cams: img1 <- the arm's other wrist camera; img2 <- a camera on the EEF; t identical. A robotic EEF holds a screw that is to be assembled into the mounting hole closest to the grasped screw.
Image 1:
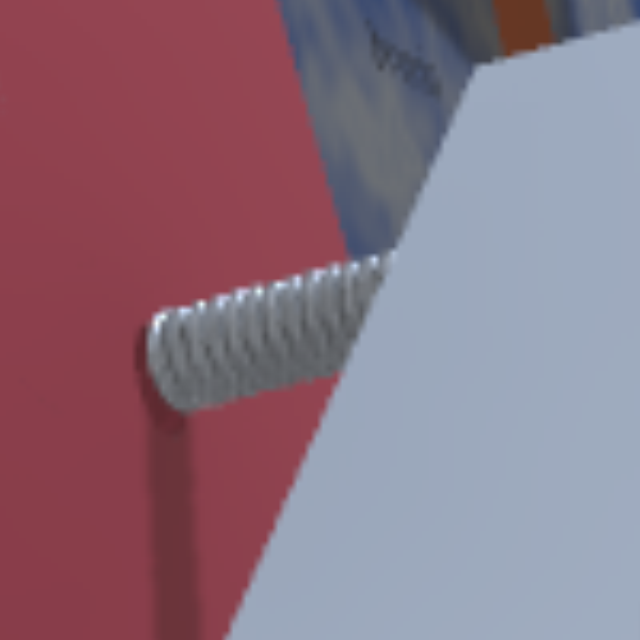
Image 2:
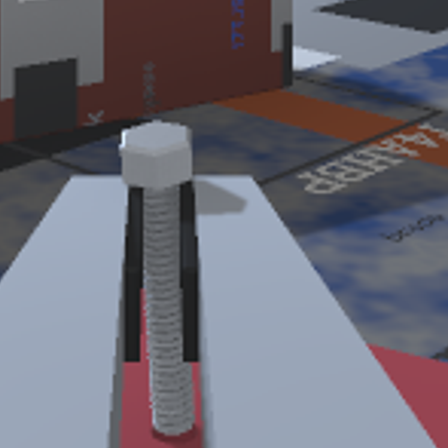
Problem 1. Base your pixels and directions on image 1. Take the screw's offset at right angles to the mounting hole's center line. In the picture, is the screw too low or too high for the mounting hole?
It's too high in the picture.

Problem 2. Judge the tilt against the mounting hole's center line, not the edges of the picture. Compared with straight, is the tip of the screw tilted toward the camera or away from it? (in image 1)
The tip is tilted 6° away from the camera.

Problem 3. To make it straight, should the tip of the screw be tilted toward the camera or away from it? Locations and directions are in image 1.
The tip should be tilted 6° toward the camera.

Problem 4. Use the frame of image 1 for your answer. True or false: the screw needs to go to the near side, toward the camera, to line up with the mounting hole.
True

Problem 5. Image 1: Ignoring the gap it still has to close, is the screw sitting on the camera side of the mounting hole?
No
